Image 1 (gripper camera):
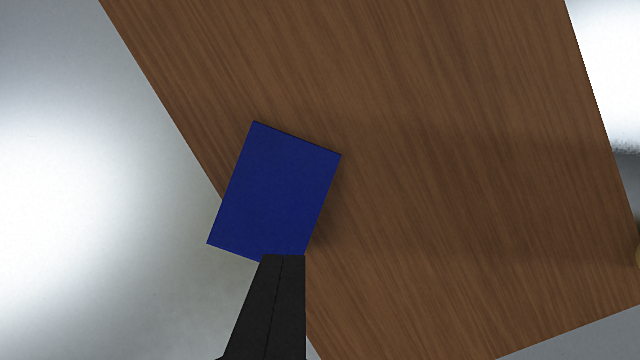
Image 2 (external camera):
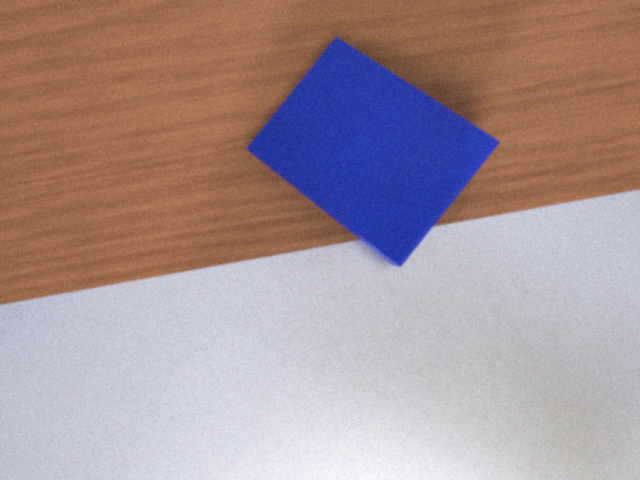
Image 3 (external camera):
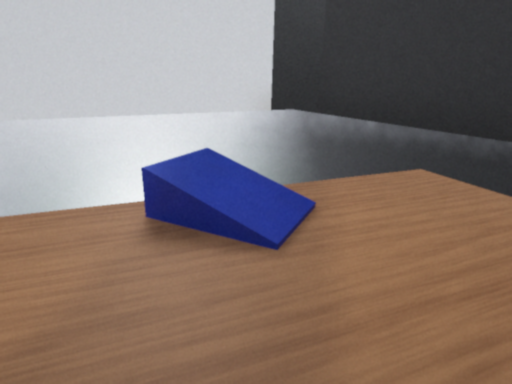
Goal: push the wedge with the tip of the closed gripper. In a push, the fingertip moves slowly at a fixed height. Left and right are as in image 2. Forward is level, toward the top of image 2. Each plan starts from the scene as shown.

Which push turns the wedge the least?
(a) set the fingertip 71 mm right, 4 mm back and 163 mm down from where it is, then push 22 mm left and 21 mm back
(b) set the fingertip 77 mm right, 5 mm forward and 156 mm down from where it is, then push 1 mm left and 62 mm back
(a)

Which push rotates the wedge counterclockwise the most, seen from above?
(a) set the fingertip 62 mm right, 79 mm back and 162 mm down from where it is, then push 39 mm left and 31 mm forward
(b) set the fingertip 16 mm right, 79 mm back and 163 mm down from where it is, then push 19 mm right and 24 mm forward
(b)

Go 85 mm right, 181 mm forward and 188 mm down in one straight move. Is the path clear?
No
